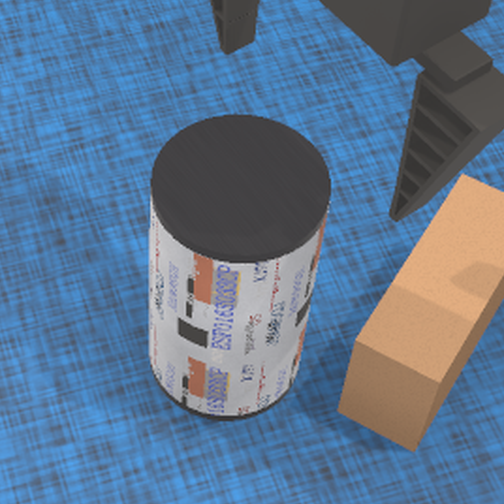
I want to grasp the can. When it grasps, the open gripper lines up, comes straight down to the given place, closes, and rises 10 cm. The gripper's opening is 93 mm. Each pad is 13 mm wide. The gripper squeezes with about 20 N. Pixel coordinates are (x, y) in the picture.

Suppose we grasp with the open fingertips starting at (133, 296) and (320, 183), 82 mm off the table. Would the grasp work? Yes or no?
Yes
